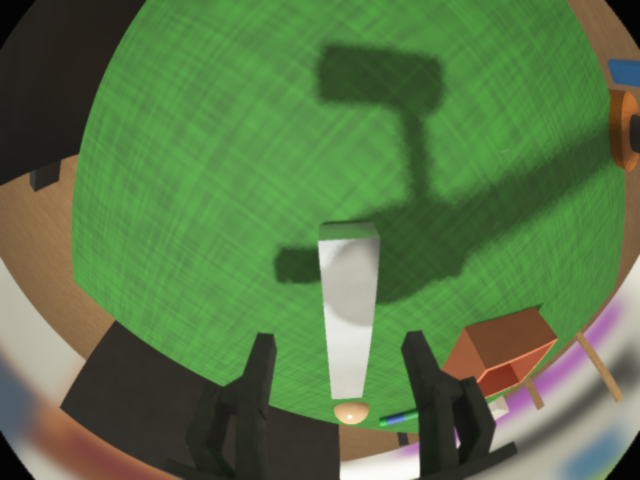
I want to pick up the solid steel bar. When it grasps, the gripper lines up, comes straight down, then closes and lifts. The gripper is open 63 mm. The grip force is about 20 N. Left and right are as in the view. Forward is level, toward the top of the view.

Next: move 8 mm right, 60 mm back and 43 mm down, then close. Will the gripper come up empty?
No.
